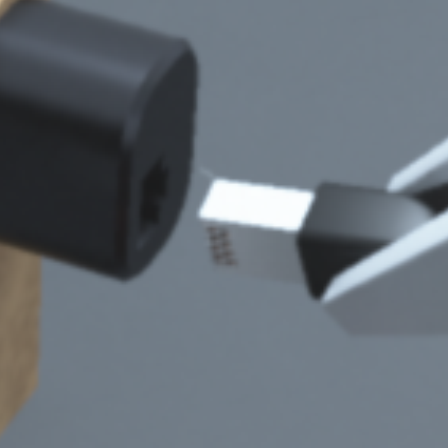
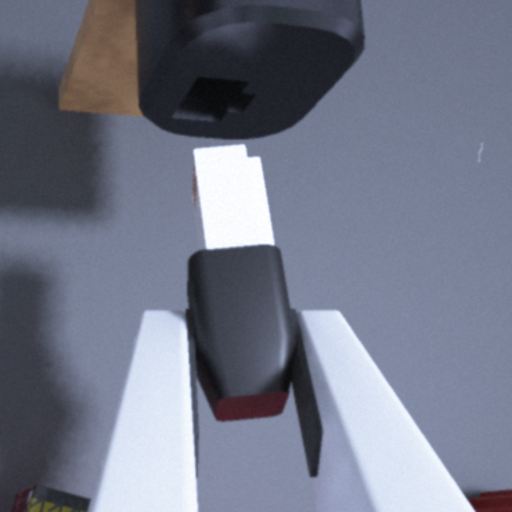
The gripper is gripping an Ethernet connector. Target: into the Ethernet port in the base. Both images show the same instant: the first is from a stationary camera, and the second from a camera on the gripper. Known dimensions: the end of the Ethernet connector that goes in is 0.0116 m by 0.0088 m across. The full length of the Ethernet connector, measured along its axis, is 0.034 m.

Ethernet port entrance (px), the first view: [150, 202]
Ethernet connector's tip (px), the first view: [214, 226]
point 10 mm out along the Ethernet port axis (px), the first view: [216, 222]
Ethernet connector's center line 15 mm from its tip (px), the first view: [315, 240]
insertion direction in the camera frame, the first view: [-0.91, -0.32, 0.28]
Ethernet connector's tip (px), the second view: [217, 169]
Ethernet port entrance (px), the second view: [209, 100]
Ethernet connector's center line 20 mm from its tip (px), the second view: [236, 304]
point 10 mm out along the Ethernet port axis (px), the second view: [213, 169]
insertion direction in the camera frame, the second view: [-0.04, -0.97, 0.25]
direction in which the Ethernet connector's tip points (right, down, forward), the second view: [-0.10, -0.91, 0.40]
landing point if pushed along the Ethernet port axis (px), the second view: [213, 106]
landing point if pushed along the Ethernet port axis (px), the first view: [153, 207]

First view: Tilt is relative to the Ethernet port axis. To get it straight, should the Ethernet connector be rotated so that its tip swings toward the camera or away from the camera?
Toward the camera

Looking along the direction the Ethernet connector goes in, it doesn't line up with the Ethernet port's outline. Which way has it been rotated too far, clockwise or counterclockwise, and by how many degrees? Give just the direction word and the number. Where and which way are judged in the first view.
counterclockwise 15

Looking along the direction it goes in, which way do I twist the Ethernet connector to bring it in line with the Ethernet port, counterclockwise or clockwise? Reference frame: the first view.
Twist it 15° clockwise.

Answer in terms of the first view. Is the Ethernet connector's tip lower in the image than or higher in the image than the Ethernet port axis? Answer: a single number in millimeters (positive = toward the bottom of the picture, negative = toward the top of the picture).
0.6

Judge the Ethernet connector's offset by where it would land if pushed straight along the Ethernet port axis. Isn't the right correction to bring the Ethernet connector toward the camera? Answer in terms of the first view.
Yes

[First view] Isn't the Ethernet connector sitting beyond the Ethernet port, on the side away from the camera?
Yes

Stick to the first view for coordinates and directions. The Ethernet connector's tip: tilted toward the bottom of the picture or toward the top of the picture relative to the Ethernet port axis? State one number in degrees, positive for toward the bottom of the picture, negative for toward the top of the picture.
8

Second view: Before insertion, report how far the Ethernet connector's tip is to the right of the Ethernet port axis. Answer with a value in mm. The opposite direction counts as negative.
0.5

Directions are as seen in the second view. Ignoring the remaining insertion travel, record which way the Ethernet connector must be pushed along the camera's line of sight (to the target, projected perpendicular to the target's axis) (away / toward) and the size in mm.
Toward, 1.9 mm
